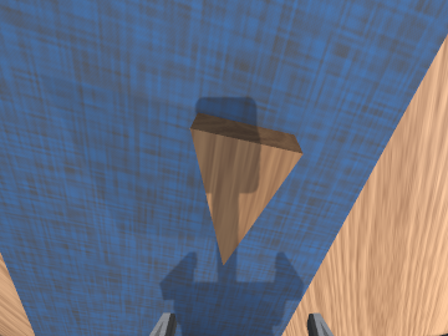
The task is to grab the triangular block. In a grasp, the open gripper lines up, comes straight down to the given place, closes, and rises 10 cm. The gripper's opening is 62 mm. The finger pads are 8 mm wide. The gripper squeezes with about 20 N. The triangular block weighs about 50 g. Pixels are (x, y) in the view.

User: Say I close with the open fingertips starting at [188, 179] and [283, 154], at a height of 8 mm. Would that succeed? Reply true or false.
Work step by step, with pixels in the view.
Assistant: Way in: a finger hits the triangular block at [290, 163].
Answer: false
